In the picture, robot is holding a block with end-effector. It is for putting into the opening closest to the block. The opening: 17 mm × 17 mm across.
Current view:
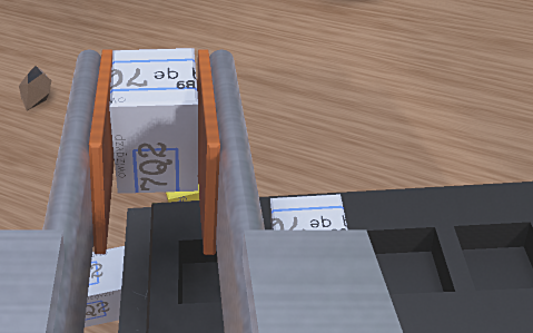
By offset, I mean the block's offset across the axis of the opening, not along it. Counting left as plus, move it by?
-9.0 mm

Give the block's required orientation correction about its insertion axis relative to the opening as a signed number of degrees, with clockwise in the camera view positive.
2°

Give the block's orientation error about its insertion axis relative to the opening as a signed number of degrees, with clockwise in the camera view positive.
-2°

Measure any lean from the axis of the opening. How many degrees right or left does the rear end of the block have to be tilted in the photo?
5° left.

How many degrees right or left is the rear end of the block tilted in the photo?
5° right.

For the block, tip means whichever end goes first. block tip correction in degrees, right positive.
5
